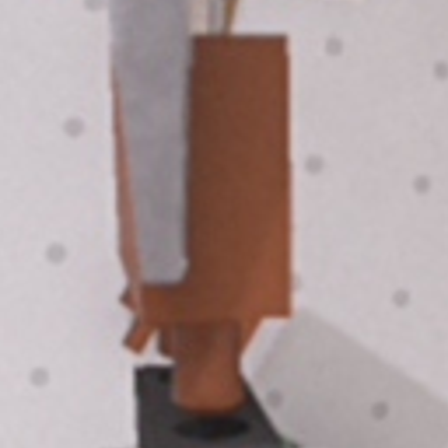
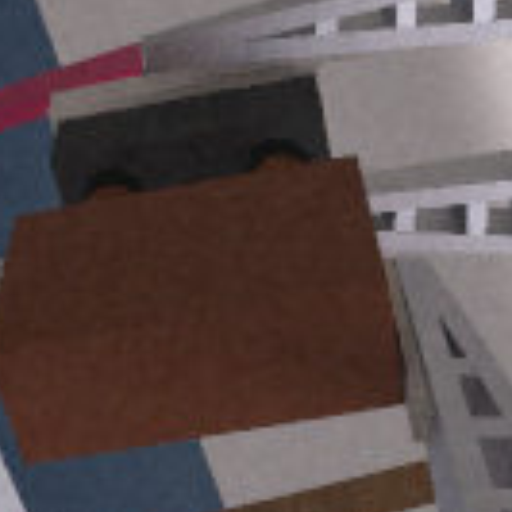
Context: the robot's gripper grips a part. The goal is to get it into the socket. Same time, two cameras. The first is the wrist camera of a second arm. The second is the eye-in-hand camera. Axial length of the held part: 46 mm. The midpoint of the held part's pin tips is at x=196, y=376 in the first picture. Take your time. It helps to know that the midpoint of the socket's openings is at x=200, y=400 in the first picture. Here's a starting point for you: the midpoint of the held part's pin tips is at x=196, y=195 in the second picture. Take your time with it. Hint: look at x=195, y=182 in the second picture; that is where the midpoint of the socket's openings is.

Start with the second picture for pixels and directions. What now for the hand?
It's lined up and straight, so slide it straight in.

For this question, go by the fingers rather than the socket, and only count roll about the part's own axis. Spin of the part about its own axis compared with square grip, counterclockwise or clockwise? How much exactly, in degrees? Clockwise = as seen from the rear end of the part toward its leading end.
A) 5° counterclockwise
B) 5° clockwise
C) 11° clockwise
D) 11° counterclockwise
D
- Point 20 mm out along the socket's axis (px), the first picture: x=195, y=256
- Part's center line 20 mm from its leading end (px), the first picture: x=192, y=231
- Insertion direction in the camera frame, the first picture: [0.03, 0.93, 0.35]
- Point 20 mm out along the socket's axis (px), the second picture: x=195, y=250
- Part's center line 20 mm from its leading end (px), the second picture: x=197, y=265
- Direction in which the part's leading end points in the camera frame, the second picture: [0.01, -0.53, 0.85]
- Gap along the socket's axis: 3.4 mm
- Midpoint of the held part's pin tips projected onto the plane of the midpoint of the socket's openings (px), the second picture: x=196, y=185
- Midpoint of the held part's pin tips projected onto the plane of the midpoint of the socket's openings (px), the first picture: x=197, y=400

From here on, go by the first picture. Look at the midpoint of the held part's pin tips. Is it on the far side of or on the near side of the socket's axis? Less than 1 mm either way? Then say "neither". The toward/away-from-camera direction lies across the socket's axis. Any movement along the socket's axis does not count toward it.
neither
